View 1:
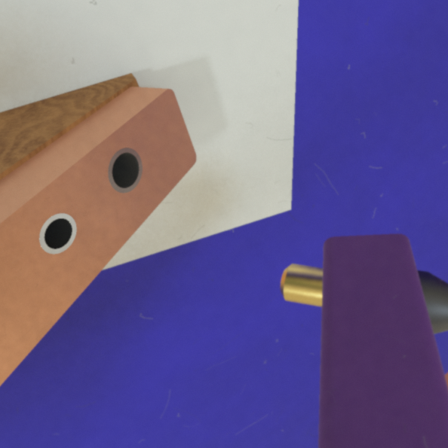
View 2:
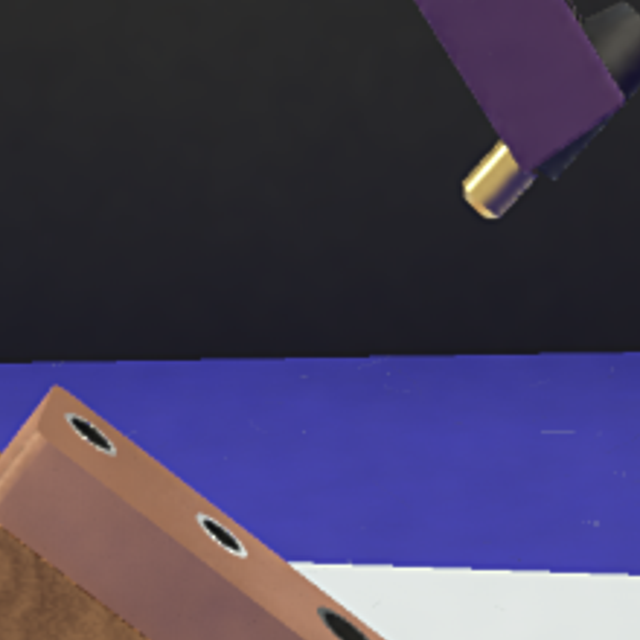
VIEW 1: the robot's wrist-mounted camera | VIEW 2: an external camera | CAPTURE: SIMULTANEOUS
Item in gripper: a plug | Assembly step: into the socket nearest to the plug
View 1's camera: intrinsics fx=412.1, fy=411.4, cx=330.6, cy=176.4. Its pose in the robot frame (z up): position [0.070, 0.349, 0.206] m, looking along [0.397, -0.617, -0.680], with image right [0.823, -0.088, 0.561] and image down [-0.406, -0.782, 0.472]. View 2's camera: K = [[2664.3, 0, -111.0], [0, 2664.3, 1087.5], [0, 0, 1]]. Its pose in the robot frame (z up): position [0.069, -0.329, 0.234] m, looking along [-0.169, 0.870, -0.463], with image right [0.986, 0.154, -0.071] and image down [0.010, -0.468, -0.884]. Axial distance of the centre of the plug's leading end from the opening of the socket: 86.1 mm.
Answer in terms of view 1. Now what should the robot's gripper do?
Swing the plug's tail end 2.8° closer to the camera, pivoting on its tip. Shift the plug 2.0 mm up in the image and 2.0 mm farther from the camera. Then guide it straight in.
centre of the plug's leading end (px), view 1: (284, 281)
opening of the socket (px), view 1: (58, 233)
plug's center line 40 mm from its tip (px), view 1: (427, 303)
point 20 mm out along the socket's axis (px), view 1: (105, 241)
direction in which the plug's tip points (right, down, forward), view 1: [-0.97, -0.10, 0.22]
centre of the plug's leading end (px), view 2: (476, 205)
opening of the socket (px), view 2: (221, 535)
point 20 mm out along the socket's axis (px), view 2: (279, 465)
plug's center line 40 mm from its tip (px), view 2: (619, 46)
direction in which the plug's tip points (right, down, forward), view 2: [-0.61, 0.63, 0.48]
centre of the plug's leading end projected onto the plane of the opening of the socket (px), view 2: (211, 527)
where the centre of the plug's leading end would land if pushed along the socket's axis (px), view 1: (51, 238)
